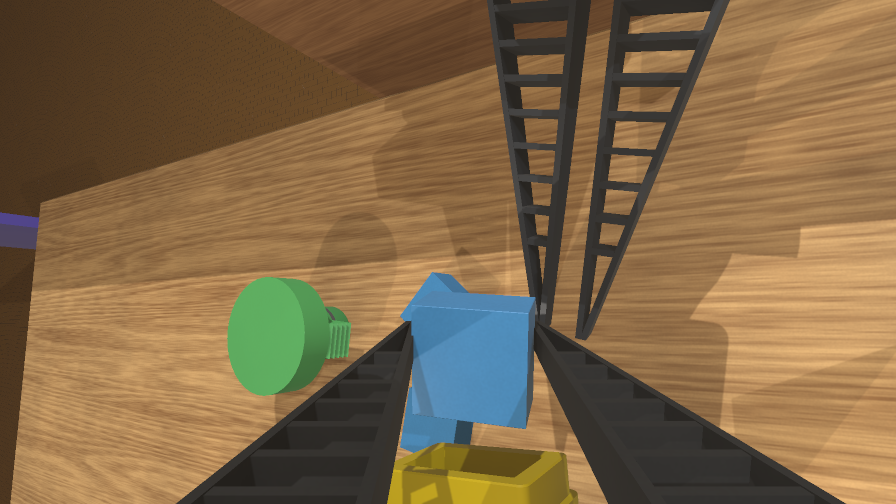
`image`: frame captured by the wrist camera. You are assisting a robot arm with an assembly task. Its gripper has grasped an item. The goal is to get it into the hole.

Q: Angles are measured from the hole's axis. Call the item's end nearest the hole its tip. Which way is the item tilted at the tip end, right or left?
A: Left
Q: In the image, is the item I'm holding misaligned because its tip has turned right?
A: No
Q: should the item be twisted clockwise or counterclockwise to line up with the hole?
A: clockwise
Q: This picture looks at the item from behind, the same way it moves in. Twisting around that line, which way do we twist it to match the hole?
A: Clockwise.
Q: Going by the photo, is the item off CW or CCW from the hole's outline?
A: It's off 15.5° CCW.
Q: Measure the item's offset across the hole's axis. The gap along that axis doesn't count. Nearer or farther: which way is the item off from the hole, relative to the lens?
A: Nearer
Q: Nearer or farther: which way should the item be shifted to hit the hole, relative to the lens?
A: Farther
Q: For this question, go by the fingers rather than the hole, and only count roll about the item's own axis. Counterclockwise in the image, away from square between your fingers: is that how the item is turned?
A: No
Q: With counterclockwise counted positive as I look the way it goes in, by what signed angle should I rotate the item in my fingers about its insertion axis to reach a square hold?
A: 15.5°
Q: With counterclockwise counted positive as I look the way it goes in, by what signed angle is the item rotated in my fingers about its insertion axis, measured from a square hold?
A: -15.5°
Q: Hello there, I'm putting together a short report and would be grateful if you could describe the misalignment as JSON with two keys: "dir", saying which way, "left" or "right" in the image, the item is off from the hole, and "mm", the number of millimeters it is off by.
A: {"dir": "right", "mm": 0.9}
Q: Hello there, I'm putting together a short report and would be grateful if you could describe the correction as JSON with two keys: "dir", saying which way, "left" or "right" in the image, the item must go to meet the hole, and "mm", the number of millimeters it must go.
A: {"dir": "left", "mm": 0.9}
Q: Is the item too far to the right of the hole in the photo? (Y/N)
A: Y
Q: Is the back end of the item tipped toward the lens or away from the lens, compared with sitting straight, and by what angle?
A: Toward the lens, 16.8°
